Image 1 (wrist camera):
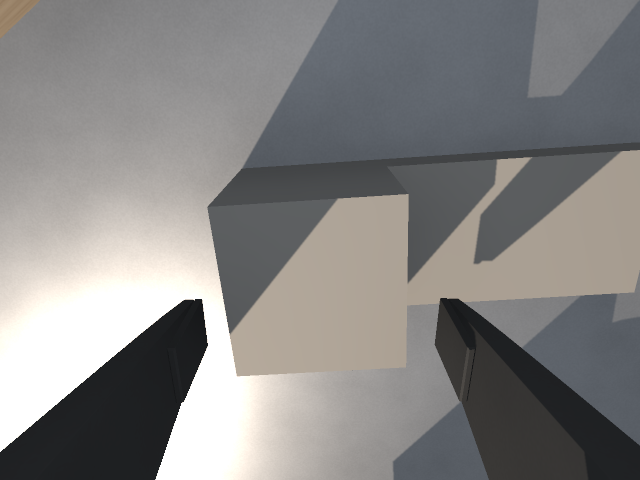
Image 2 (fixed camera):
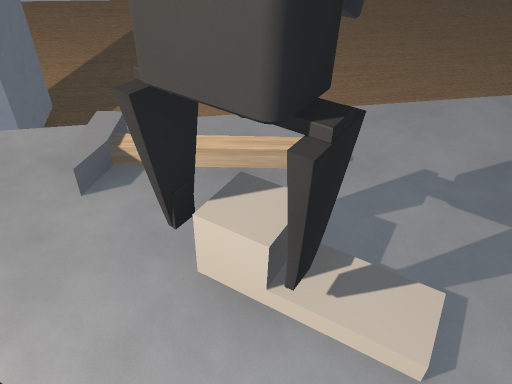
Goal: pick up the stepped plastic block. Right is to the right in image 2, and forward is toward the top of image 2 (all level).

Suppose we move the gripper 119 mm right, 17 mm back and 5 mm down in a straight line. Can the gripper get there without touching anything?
No
